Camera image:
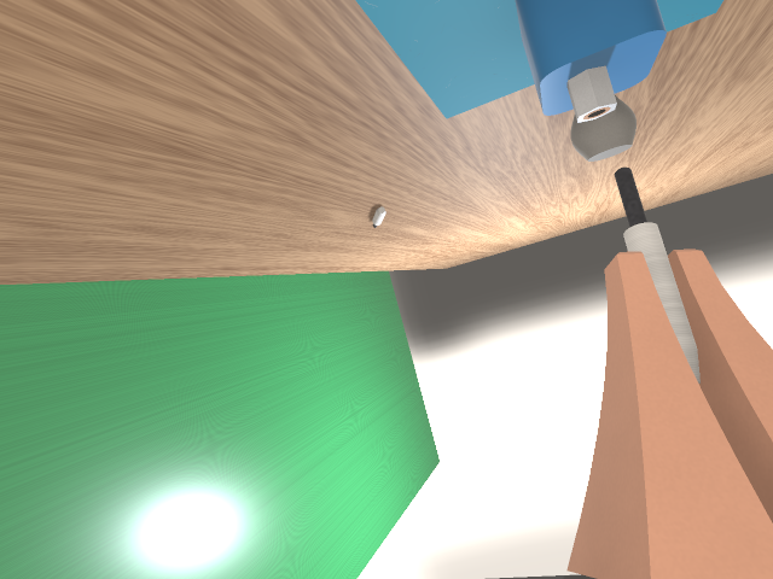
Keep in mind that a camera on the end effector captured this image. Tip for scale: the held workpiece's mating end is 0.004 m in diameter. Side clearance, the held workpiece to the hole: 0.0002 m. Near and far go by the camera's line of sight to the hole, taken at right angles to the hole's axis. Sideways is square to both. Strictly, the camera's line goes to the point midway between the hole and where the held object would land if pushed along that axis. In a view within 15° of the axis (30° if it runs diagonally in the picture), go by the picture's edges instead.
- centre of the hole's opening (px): (596,113)
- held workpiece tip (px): (622,170)
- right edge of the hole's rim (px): (605,109)
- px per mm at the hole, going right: 4.4
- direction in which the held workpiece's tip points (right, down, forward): [-0.04, -0.90, 0.43]
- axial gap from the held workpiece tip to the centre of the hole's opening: 15.6 mm
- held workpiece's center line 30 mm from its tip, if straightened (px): (656,284)
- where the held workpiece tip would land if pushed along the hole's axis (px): (604,112)
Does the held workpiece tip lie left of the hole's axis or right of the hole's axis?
right
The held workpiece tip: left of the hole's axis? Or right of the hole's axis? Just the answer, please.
right
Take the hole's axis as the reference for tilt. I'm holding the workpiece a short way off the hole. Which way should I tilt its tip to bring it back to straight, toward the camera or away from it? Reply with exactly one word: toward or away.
toward
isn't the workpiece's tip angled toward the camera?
no
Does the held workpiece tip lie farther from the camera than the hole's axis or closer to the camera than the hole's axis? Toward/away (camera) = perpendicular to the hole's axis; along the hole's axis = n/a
farther
